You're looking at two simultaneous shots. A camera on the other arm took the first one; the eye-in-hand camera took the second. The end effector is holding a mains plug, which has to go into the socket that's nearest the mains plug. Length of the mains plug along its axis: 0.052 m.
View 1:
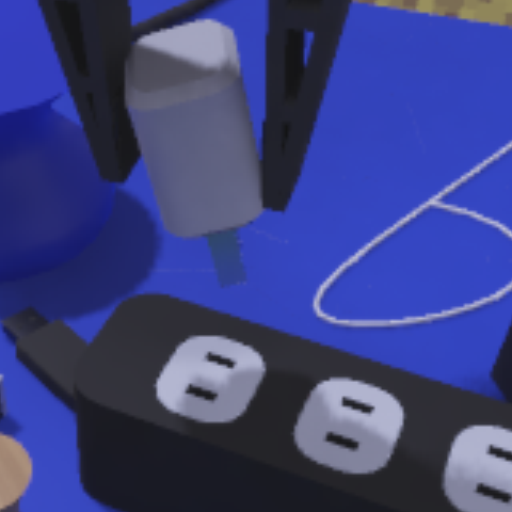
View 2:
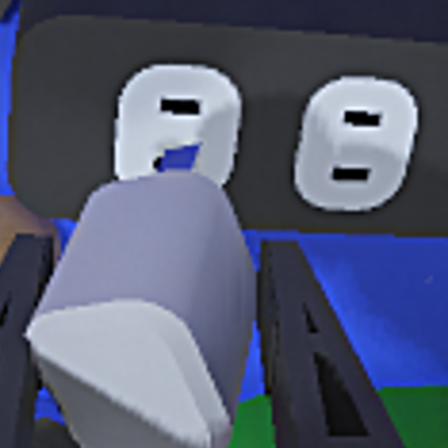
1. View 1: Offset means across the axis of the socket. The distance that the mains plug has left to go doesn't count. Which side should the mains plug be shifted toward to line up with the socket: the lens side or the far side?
the lens side
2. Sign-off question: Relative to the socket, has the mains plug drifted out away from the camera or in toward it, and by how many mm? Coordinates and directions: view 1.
Out away from the camera, 7 mm
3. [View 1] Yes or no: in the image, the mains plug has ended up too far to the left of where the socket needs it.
No
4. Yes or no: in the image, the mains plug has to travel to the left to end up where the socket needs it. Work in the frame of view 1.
Yes
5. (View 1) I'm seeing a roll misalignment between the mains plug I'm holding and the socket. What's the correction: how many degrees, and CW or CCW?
26° CW
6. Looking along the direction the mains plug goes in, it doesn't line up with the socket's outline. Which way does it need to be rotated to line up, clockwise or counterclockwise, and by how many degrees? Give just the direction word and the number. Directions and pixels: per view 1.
clockwise 26
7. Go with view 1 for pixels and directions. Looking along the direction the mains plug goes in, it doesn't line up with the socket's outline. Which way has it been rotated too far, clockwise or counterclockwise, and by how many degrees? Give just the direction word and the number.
counterclockwise 26
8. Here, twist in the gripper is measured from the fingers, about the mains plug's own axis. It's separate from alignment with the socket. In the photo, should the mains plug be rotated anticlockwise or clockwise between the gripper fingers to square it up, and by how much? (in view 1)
It should be rotated 22° clockwise between the fingers.
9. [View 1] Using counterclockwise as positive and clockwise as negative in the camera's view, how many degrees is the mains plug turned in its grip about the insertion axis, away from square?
+22°
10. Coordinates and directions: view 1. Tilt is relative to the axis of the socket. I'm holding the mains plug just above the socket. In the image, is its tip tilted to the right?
Yes
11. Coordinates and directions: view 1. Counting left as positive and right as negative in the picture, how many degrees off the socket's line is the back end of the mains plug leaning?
16°
